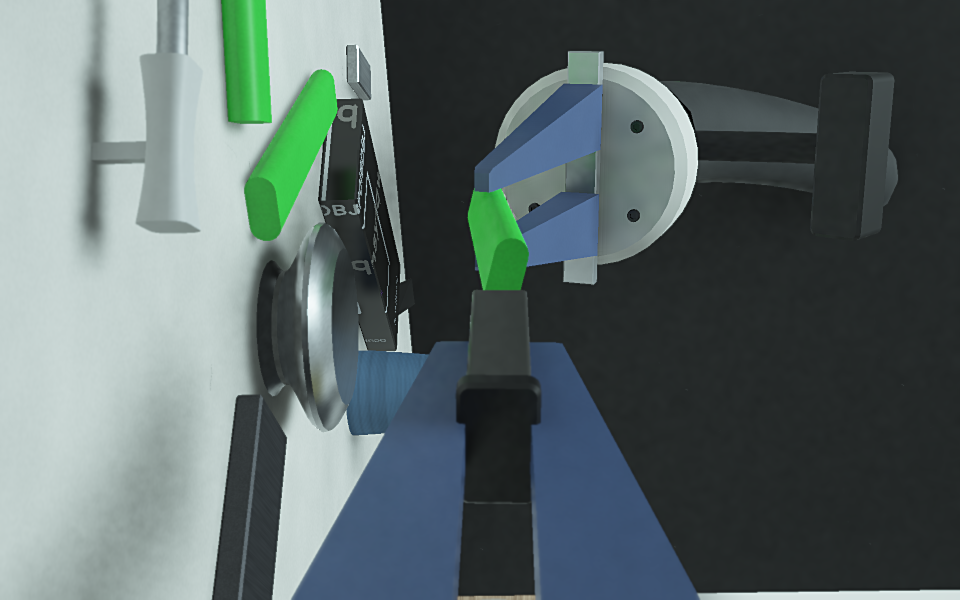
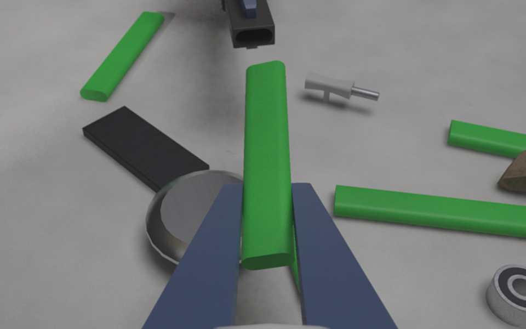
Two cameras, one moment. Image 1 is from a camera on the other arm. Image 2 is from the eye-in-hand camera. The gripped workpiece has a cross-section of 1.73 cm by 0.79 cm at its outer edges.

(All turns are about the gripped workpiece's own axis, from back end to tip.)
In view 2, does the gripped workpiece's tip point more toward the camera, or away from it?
away

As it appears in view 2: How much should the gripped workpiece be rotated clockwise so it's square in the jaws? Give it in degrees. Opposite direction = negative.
13.6
